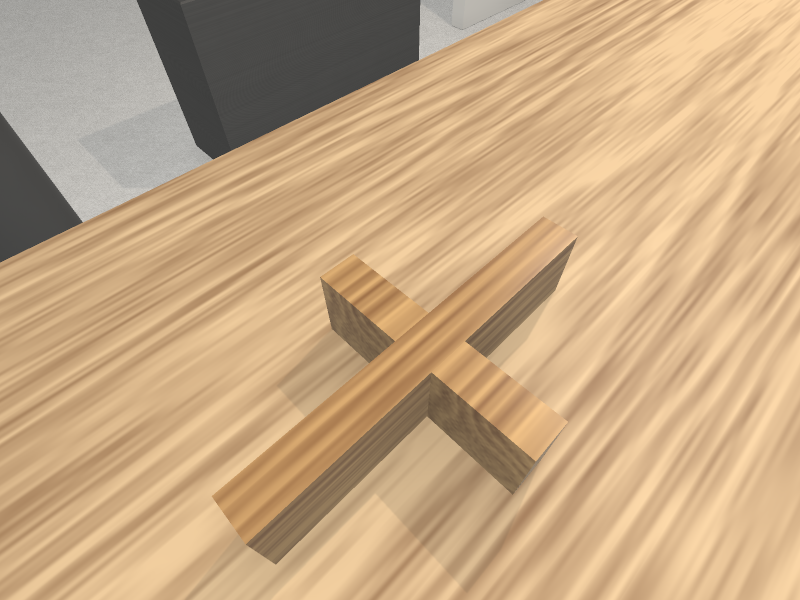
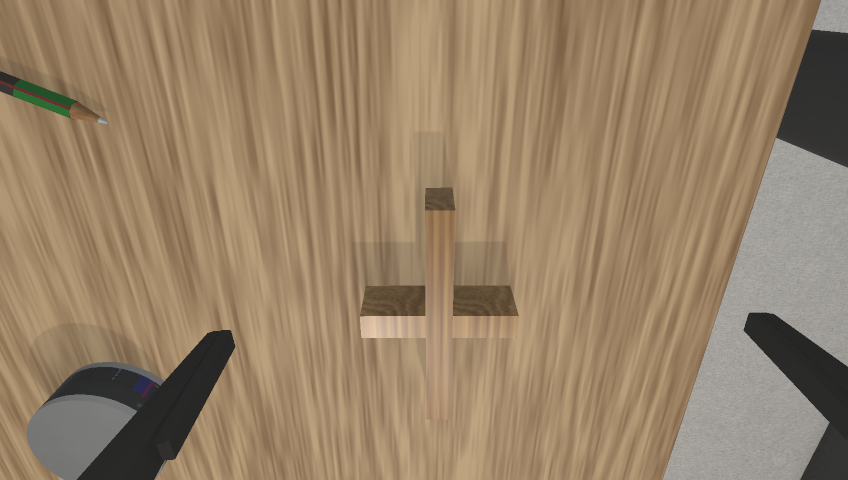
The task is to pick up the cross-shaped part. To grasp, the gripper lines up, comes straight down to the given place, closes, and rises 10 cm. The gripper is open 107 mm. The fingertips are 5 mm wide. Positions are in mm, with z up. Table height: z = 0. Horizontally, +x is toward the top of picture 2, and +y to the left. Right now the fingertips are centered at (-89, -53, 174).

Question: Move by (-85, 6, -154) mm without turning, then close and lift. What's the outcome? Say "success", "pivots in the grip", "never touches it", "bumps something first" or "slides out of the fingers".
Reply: success

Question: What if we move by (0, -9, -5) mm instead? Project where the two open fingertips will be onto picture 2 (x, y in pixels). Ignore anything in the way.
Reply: (280, 324) and (772, 307)

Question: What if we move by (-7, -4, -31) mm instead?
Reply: (292, 287) and (684, 273)

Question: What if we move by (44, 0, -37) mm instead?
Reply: (255, 91) and (709, 71)

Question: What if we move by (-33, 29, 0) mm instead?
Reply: (137, 446) and (581, 433)

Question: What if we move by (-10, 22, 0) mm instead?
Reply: (143, 374) and (629, 358)

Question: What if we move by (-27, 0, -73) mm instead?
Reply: (315, 271) and (607, 260)
